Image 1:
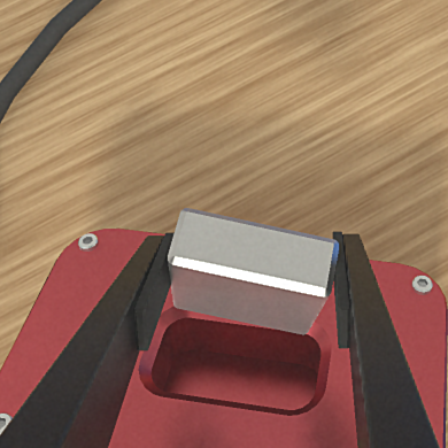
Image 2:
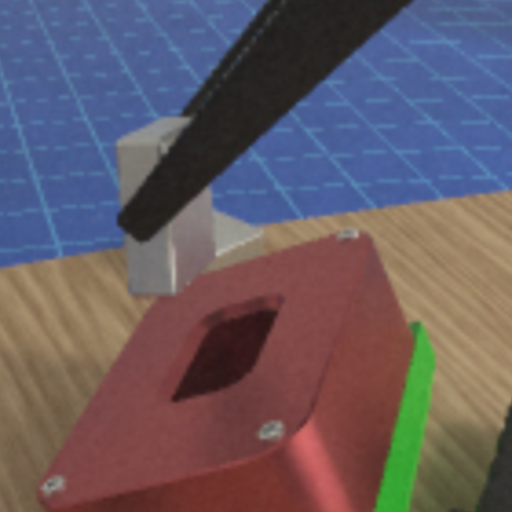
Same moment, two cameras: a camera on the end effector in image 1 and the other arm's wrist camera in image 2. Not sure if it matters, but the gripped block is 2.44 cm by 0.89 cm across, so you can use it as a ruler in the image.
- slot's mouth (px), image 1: (236, 356)
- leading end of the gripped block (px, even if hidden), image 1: (245, 298)
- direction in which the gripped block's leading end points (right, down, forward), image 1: [-0.14, 0.48, 0.86]
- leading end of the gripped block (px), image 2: (174, 280)
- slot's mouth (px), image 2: (221, 345)
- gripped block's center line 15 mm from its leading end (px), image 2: (167, 199)
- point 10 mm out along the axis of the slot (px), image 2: (198, 299)
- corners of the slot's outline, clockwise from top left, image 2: (205, 316), (278, 294), (239, 379), (160, 401)
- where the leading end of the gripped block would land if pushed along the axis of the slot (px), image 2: (207, 345)
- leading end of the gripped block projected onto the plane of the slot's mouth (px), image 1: (249, 340)

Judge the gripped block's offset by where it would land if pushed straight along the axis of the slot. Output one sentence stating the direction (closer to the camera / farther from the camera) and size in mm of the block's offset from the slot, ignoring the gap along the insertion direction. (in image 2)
The block is 3.2 mm farther from the camera.

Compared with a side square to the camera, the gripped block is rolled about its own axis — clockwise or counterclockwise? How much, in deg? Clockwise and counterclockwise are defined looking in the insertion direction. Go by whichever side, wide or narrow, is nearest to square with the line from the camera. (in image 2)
20 degrees clockwise

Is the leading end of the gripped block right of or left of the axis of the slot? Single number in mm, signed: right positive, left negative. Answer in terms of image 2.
-2.4

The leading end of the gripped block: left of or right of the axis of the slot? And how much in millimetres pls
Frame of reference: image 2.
2.4 mm left

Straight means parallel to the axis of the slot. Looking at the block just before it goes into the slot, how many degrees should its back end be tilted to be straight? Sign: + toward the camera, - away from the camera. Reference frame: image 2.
+2°

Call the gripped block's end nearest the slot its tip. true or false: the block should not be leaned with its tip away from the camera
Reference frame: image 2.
false

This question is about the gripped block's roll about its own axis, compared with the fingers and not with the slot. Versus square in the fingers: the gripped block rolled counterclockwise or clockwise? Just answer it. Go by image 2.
clockwise

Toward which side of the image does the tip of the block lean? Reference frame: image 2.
Left

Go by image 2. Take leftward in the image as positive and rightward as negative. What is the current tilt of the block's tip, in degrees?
21°
